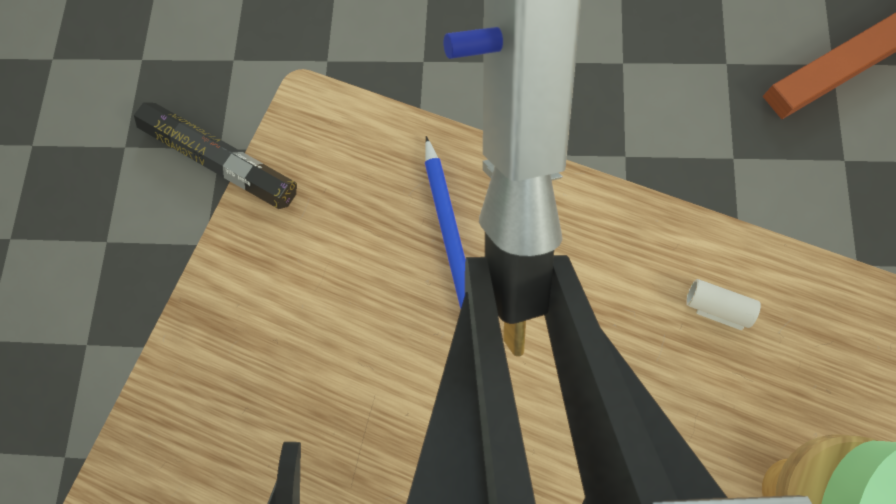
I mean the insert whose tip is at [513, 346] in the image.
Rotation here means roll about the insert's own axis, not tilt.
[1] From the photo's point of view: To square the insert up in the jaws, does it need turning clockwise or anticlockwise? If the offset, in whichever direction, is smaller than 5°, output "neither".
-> clockwise
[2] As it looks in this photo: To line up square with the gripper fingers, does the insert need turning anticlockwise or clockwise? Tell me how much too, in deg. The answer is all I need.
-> clockwise, 18°
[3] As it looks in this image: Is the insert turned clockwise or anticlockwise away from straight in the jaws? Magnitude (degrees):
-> anticlockwise, 18°
